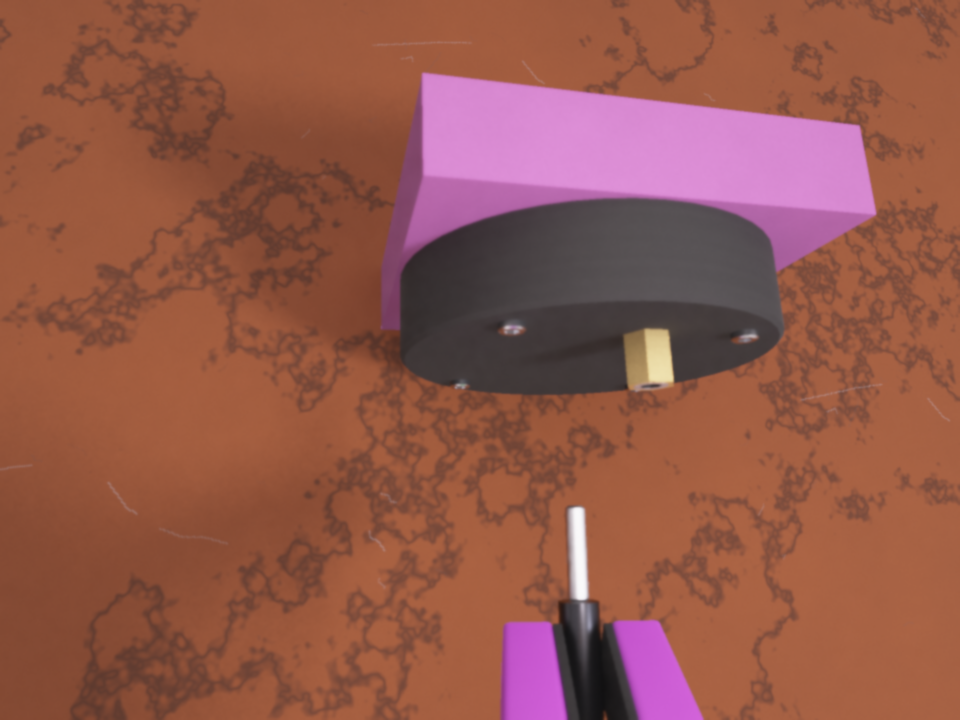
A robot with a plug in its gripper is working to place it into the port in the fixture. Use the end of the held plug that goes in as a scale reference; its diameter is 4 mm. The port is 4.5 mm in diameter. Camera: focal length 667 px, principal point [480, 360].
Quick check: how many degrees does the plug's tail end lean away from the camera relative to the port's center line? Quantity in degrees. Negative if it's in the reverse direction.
0.2
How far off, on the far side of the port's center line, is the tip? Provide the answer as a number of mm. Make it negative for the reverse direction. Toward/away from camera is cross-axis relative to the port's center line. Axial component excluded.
-8.0
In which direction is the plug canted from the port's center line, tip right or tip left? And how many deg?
Right, 1.3 degrees
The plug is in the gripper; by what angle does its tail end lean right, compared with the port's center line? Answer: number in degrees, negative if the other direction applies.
-1.3
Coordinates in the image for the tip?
[574, 505]
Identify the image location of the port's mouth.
[651, 385]
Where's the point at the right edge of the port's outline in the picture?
[661, 385]
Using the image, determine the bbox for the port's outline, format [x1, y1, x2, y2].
[640, 383, 661, 388]
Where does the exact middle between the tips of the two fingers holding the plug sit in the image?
[579, 649]
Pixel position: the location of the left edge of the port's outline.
[640, 386]
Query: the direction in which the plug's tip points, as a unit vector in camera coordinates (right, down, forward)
[-0.01, -0.97, 0.24]
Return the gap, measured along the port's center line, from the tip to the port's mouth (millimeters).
24.7 mm
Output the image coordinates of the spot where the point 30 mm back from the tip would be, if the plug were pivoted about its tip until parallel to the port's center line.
[584, 668]
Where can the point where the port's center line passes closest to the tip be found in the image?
[662, 503]
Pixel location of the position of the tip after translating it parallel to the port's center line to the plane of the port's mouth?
[567, 384]
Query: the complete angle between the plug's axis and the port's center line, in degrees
1.3 degrees
